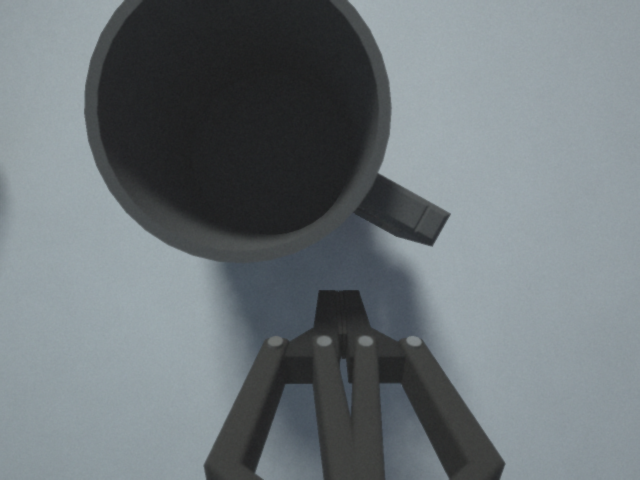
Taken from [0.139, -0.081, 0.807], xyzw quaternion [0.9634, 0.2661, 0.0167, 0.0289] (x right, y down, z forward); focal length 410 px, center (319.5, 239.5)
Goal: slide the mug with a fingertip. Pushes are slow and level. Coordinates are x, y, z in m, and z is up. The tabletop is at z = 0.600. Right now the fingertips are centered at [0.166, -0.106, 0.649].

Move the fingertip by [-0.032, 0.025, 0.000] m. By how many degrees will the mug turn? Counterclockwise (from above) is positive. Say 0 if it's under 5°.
0

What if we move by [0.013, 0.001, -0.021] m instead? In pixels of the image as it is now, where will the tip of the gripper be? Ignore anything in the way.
[361, 305]

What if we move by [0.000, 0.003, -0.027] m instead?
[338, 283]

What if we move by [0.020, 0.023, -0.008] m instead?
[408, 275]

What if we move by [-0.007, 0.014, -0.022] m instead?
[338, 257]

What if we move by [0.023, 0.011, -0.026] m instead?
[389, 293]

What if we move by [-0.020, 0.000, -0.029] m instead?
[296, 266]
